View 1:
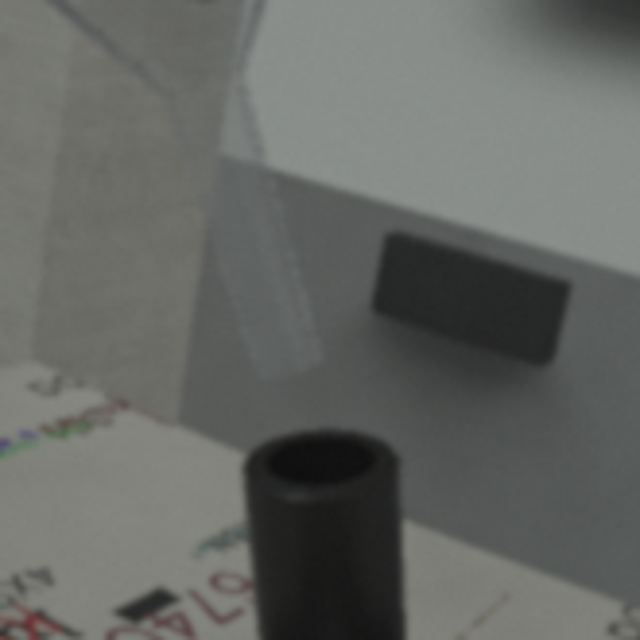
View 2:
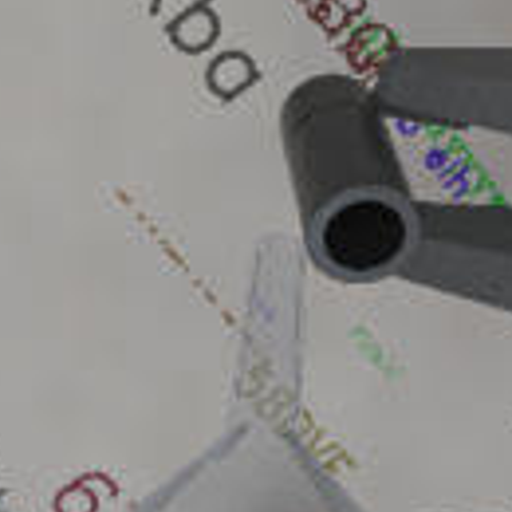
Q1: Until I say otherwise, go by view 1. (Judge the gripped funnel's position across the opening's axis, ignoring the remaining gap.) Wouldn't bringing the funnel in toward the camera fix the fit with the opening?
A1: Yes
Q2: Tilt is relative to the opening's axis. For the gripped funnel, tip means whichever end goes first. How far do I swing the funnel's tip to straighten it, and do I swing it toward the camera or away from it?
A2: 5°, away from the camera
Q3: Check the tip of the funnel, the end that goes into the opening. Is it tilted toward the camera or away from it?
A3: Toward the camera
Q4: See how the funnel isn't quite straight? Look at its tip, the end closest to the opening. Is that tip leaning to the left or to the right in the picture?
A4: Right
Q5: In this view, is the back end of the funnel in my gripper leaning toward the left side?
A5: Yes
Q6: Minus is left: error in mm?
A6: -3 mm
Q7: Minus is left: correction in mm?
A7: 3 mm
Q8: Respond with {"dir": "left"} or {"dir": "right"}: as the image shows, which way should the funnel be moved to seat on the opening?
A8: {"dir": "right"}
